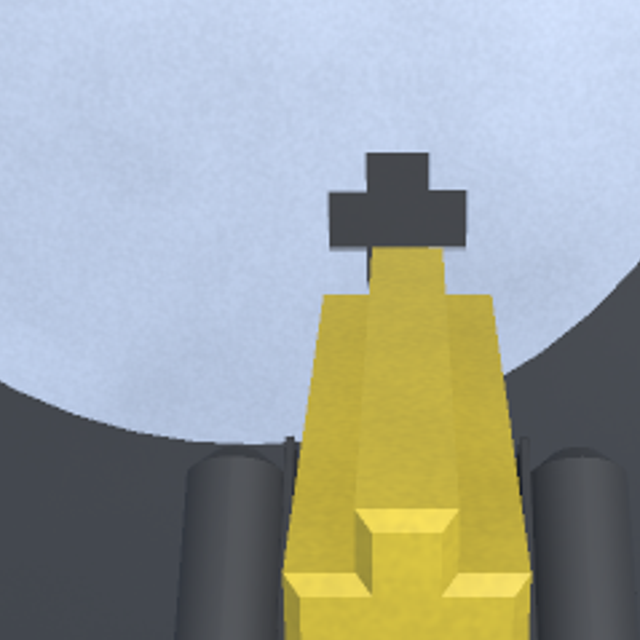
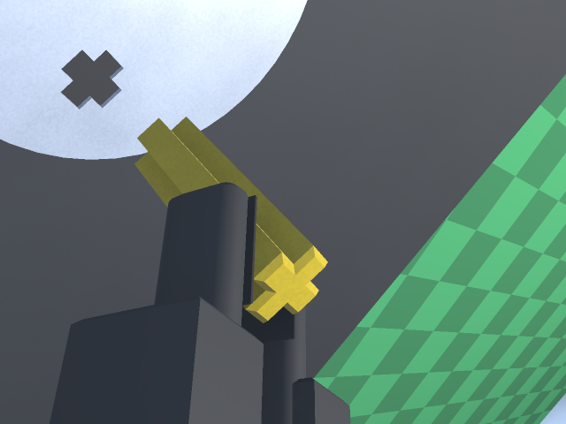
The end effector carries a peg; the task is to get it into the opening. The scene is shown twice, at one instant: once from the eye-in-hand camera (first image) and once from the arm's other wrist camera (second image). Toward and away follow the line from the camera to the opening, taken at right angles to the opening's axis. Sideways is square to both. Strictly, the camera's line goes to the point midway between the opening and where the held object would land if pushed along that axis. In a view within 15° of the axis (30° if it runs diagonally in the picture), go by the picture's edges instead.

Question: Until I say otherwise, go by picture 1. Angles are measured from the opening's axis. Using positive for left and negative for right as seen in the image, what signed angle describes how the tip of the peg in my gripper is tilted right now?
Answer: -2°
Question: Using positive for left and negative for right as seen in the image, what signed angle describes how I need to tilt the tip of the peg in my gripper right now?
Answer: 2°
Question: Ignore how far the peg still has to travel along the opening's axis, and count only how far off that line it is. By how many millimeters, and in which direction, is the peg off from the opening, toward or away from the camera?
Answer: 2.6 mm toward the camera
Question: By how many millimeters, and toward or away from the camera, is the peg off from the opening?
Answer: 2.6 mm toward the camera.
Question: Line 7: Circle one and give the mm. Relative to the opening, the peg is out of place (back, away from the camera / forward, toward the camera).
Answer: Forward, toward the camera, 2.6 mm
